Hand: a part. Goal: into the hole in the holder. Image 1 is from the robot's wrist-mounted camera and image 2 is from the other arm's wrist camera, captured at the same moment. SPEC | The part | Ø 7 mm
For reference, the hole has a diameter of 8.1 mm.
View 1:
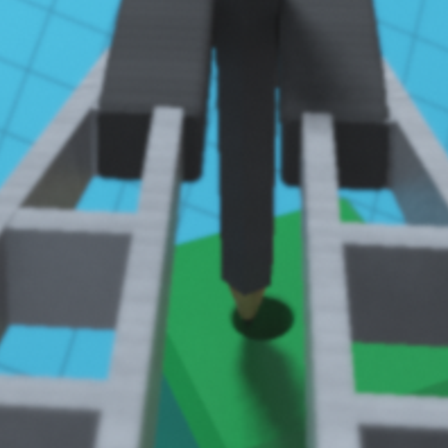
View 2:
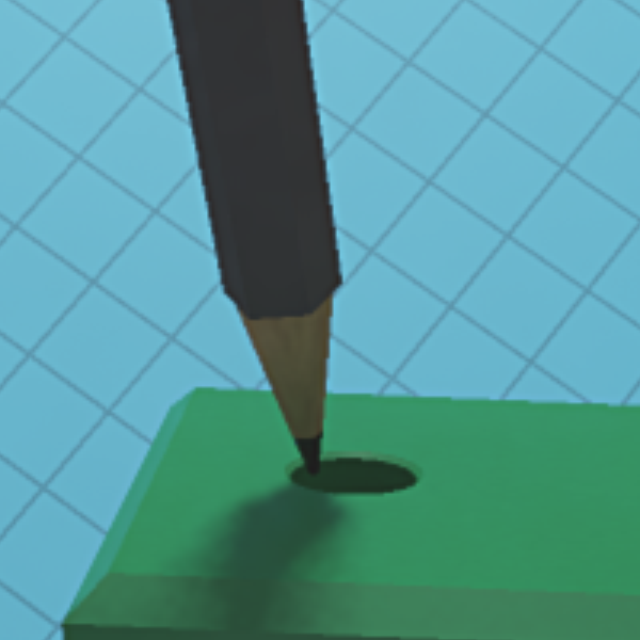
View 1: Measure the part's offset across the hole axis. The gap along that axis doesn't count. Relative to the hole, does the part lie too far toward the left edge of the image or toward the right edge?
It lies too far toward the left edge.
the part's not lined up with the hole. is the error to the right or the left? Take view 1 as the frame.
to the left
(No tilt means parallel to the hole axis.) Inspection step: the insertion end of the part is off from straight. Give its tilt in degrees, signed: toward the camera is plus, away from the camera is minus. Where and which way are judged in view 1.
-22°
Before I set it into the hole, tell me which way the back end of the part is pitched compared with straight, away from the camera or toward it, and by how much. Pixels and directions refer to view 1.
Toward the camera by 22°
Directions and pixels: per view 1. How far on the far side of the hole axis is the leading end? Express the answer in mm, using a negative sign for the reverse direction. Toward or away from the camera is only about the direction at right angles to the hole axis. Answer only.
-1.8
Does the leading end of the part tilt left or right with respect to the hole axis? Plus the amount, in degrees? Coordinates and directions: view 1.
1° left
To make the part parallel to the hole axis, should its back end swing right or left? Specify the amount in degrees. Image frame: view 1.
1° left
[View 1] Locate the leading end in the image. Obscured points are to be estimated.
(247, 324)
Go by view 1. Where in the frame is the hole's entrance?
(262, 315)
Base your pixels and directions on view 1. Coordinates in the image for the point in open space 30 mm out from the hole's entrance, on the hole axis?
(255, 116)
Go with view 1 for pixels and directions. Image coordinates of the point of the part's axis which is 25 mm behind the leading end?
(247, 219)
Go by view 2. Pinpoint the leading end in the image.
(313, 471)
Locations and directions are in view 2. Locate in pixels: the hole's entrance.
(353, 472)
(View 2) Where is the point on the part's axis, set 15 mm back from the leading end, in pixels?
(279, 269)
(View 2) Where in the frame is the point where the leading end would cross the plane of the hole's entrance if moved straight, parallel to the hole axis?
(313, 475)
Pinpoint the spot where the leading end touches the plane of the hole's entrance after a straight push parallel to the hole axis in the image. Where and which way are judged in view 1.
(247, 326)
